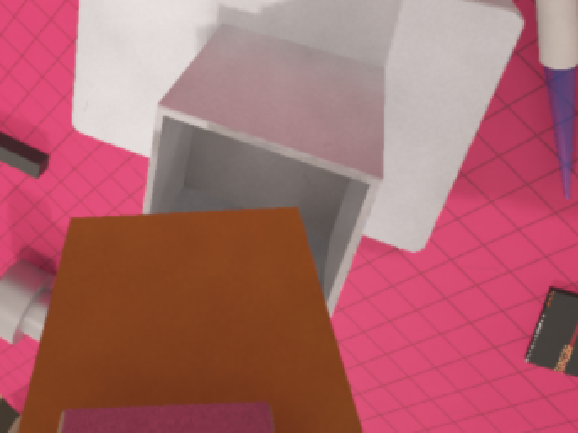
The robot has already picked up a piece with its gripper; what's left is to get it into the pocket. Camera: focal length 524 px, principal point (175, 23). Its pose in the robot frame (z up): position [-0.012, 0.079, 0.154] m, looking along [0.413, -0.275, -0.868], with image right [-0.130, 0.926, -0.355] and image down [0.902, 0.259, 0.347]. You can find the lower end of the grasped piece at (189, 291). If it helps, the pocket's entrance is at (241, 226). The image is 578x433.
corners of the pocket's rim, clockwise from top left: (163, 114), (370, 184), (316, 332), (142, 259)
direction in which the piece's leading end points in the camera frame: [0.00, -0.41, 0.91]
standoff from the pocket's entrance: 16.7 mm
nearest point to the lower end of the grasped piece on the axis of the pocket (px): (219, 289)
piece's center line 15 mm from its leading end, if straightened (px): (159, 364)
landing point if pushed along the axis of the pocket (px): (215, 230)

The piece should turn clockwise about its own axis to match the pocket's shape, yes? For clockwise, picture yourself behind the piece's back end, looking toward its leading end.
yes

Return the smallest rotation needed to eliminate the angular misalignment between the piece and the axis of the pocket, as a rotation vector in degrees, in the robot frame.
[21, 0, 0]

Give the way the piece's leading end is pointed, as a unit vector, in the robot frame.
[0.01, -0.36, -0.93]

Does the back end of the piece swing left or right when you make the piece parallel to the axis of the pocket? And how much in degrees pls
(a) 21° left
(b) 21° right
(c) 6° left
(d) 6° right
a

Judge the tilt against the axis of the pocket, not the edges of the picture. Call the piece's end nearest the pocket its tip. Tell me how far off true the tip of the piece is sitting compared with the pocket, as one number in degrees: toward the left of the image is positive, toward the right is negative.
21°

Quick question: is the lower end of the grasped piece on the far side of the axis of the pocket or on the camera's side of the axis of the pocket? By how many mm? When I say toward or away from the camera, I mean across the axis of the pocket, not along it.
far side, 4.2 mm

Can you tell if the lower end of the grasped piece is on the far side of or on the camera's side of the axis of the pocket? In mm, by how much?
far side, 4.2 mm

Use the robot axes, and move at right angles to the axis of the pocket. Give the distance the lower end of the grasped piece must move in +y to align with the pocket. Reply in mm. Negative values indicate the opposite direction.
+5.2

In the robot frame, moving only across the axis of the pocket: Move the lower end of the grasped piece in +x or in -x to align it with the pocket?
-x
